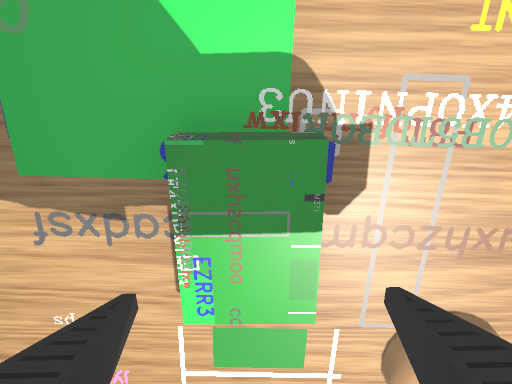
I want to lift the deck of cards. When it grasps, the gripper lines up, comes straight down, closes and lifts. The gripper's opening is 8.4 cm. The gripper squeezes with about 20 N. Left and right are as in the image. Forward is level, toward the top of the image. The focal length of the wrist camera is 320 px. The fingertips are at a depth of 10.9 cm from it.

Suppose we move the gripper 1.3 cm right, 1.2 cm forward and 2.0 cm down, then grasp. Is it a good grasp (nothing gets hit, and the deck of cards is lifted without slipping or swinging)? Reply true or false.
false

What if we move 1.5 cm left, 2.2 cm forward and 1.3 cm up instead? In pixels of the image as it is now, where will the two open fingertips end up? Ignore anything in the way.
(57, 267) and (361, 260)
